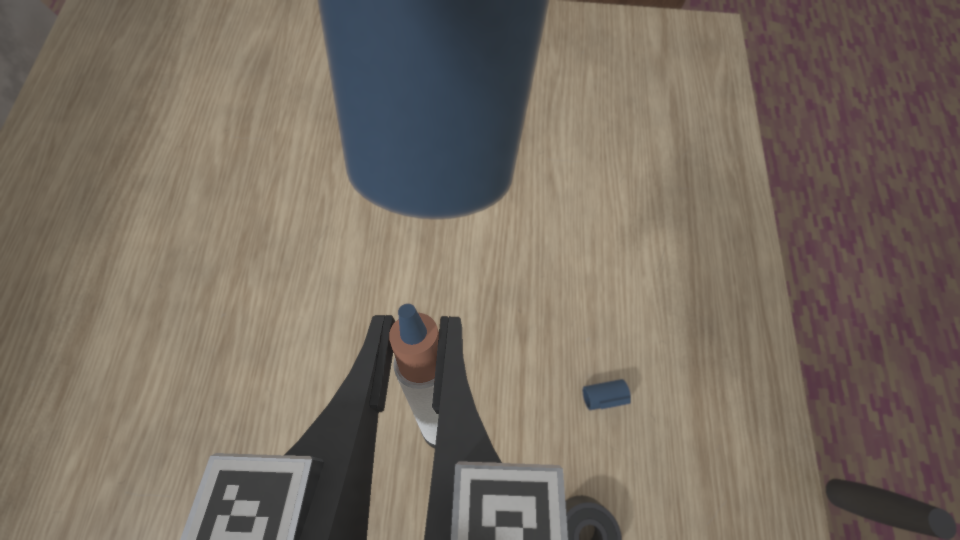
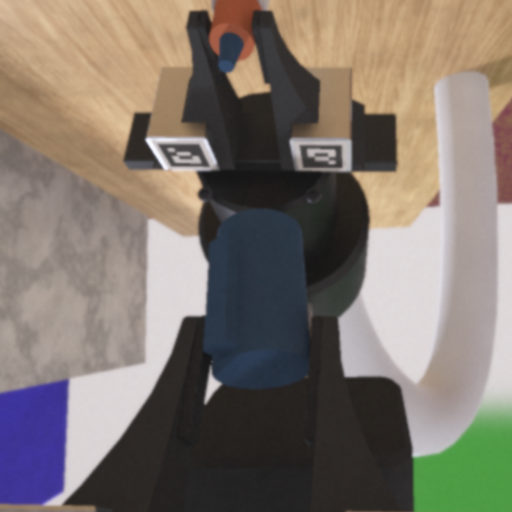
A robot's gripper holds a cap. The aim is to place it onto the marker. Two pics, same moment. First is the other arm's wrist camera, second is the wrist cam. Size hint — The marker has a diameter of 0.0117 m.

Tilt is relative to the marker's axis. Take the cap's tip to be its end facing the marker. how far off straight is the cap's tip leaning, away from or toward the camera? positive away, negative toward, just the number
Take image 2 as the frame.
+5°
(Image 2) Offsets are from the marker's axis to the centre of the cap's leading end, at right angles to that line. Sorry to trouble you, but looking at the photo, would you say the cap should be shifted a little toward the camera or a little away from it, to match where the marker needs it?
toward
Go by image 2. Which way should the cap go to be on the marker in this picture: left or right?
left
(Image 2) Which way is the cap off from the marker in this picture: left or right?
right
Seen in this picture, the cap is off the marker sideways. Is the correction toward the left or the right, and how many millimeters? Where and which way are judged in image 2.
Toward the left, 13.1 mm
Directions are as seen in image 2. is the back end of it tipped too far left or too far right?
right
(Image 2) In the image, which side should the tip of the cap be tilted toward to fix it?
Right
